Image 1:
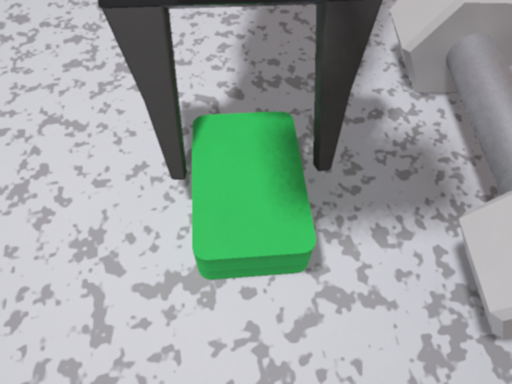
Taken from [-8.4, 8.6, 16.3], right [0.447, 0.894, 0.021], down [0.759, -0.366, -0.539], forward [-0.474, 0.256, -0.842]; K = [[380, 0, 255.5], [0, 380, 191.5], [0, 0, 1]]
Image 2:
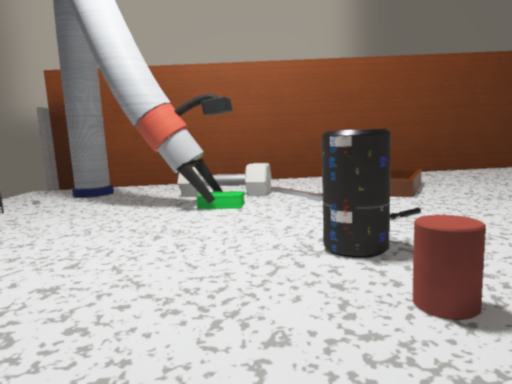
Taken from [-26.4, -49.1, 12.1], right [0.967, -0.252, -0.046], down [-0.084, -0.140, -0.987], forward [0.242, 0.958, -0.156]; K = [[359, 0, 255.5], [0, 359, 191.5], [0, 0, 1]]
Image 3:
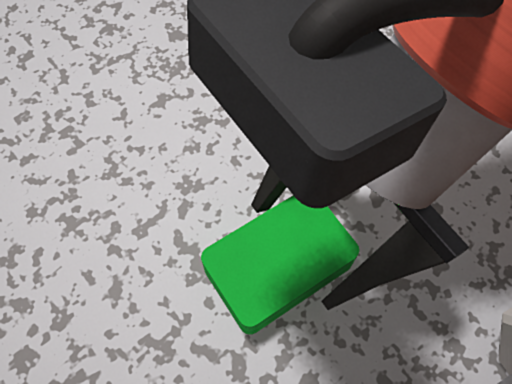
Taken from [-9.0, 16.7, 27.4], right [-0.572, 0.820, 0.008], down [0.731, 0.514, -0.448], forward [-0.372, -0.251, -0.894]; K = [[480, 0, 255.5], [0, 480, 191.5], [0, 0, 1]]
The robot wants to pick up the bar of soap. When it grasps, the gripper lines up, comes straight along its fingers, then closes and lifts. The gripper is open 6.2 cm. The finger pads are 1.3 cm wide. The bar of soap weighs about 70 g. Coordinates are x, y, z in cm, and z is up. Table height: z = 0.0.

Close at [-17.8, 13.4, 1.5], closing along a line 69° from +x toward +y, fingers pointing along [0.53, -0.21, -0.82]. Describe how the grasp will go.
It's held firmly, and lifts cleanly.
